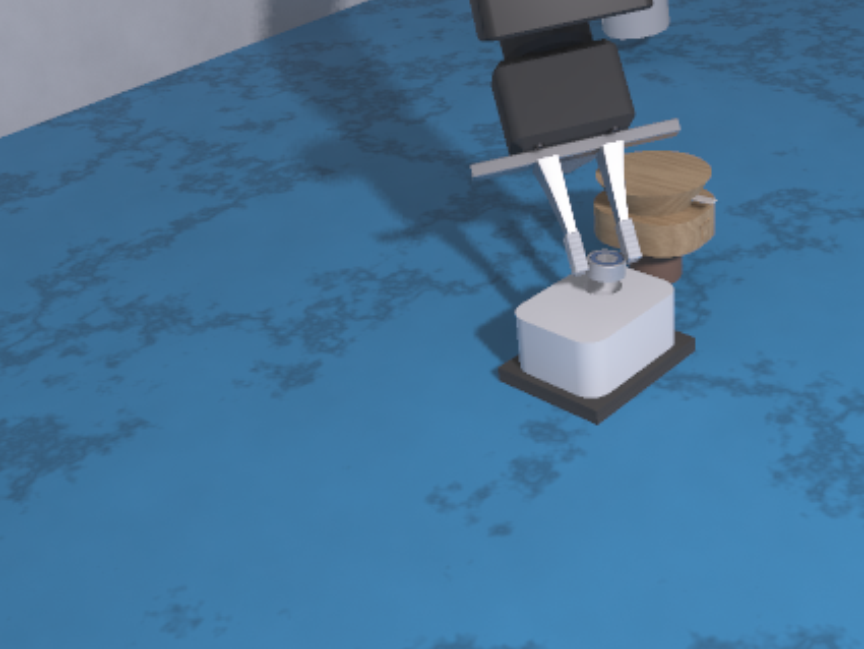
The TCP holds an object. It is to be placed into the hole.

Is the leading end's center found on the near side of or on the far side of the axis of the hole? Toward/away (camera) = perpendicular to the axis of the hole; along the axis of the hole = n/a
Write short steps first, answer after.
Leading end at (605,273), hole at (602,285)
Gap along the axis ≈ 11.2 mm
Pushed straight in, it lands at (606,295)
Its miss has a component of 9.9 px to the near side
Scale that way ≈ 1.09 px/mm
Offset = 9.9 / 1.09 = 9.1 mm
Answer: near side

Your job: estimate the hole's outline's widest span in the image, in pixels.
39

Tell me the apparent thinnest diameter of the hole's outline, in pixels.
19

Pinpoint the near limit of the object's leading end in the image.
(606,282)

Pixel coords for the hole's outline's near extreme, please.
(603,295)

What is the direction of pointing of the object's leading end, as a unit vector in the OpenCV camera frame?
[-0.04, 0.90, 0.43]

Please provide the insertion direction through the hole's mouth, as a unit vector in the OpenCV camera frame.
[0.05, 0.89, 0.46]

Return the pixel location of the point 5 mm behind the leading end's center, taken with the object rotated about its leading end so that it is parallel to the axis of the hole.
(605,263)

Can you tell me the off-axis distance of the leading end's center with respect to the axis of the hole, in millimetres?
9.2
